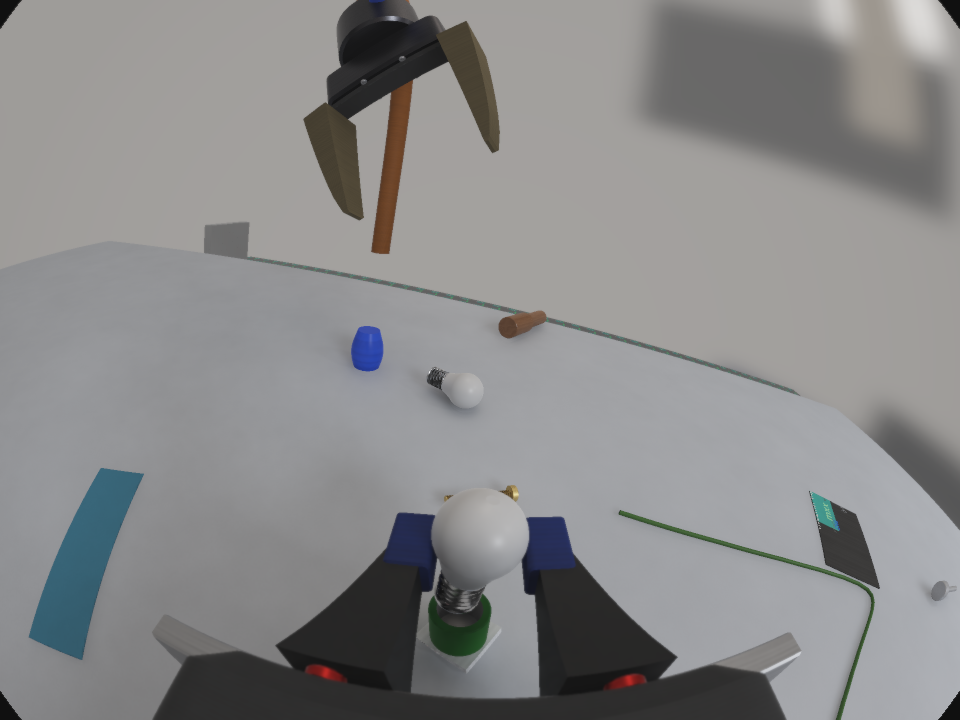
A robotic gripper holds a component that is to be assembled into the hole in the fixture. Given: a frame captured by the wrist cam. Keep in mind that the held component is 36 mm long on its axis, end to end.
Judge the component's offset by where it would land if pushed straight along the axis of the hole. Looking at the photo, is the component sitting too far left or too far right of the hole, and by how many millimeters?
Too far left, 1.2 mm

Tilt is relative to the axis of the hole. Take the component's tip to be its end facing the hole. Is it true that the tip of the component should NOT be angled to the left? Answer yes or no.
yes

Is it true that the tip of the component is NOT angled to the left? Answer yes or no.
no

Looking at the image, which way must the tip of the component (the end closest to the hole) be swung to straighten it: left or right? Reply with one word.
right
